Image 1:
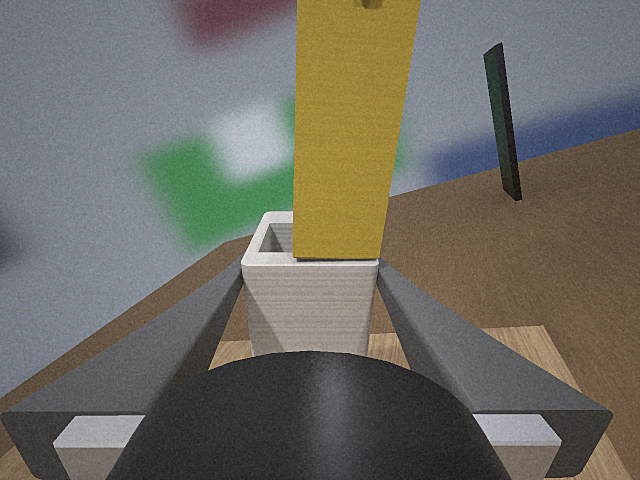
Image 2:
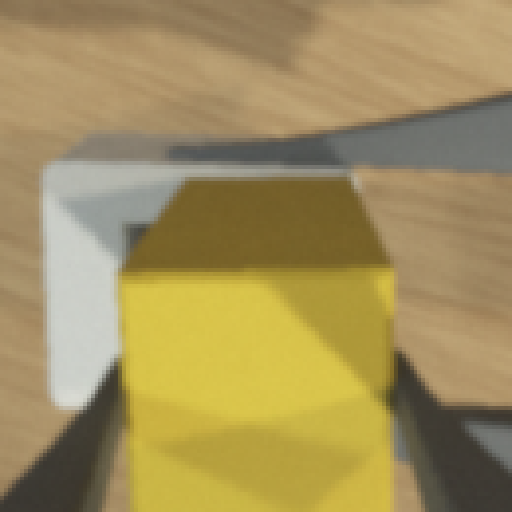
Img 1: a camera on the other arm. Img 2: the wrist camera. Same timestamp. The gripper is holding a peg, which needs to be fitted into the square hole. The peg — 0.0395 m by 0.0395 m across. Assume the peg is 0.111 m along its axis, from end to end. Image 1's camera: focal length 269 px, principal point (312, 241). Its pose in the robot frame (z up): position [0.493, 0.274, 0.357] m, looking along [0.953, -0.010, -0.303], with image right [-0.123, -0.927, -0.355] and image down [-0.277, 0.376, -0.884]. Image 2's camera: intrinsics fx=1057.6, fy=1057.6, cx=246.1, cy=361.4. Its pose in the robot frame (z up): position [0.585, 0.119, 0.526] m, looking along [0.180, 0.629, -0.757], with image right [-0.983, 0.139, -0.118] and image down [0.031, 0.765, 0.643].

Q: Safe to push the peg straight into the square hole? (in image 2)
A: Not yet. Swing the peg's back end 2° to the far side, pivoting on its tip. Roll it 3° clockwise, as seen from its back end. Shift the peg 13 mm left and 16 mm to the far side. Then guide it straight in.
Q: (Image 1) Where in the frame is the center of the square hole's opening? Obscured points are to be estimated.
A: (302, 234)
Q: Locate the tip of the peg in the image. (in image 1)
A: (330, 242)
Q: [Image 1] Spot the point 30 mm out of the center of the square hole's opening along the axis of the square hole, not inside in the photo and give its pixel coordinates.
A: (301, 181)
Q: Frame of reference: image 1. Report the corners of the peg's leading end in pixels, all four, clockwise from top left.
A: (294, 229), (357, 230), (375, 259), (295, 258)
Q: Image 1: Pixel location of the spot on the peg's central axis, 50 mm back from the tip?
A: (338, 139)
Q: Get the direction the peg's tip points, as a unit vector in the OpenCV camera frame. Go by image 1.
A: [-0.05, 0.92, 0.39]
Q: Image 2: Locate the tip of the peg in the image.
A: (269, 256)
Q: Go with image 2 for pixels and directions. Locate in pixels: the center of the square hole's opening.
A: (213, 311)
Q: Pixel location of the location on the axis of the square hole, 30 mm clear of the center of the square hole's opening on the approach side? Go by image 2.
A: (207, 349)
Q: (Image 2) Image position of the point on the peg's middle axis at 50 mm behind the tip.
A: (265, 304)
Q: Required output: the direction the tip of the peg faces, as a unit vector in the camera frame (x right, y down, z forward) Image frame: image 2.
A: [0.04, -0.29, 0.96]
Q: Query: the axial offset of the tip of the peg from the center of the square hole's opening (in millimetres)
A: 1 mm
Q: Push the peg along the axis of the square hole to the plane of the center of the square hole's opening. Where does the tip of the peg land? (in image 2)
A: (269, 255)
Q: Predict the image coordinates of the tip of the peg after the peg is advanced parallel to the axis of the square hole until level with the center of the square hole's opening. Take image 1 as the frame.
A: (330, 244)
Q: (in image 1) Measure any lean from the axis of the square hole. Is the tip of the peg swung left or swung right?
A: It's swung left.
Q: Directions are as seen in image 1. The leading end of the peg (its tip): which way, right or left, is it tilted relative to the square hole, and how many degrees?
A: Left, 2°
